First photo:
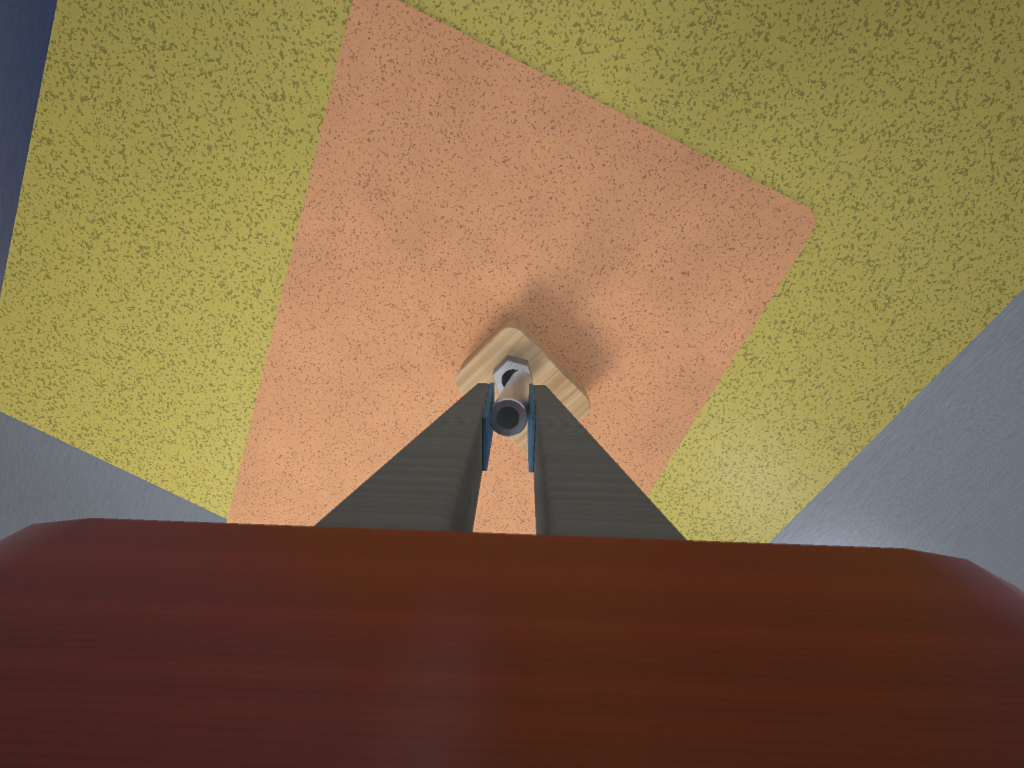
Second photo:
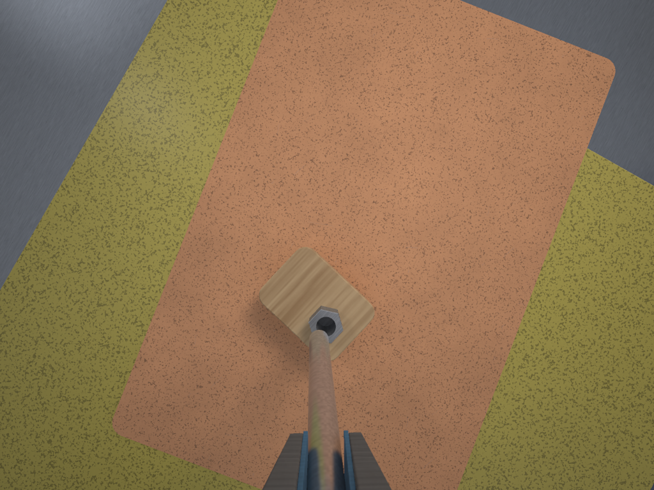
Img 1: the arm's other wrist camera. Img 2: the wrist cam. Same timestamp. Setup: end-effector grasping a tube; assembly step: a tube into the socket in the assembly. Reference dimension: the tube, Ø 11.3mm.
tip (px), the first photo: (521, 381)
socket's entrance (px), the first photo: (512, 380)
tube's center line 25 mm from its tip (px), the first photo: (518, 387)
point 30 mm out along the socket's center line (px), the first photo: (511, 399)
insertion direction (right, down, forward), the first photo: [0.03, -0.33, 0.94]
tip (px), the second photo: (318, 338)
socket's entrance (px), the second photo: (325, 326)
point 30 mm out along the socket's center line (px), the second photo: (326, 342)
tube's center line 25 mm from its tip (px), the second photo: (320, 364)
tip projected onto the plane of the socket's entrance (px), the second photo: (319, 332)
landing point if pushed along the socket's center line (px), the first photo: (521, 374)

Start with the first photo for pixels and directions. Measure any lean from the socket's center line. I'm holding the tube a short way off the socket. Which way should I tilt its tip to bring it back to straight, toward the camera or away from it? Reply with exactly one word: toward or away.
toward

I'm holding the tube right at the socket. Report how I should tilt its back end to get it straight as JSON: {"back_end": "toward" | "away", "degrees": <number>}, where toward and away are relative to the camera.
{"back_end": "away", "degrees": 12}

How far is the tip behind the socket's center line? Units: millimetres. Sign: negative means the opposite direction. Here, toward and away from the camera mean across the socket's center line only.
-4

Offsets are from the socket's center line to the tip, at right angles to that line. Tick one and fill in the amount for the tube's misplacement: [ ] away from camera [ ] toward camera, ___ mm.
Toward camera, 4 mm

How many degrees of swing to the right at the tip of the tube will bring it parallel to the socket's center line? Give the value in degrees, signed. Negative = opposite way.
-3

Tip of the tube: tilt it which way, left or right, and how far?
3° to the left

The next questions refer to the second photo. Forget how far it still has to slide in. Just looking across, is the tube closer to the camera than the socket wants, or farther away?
farther away

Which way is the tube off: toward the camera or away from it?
Away from the camera, 4 mm.
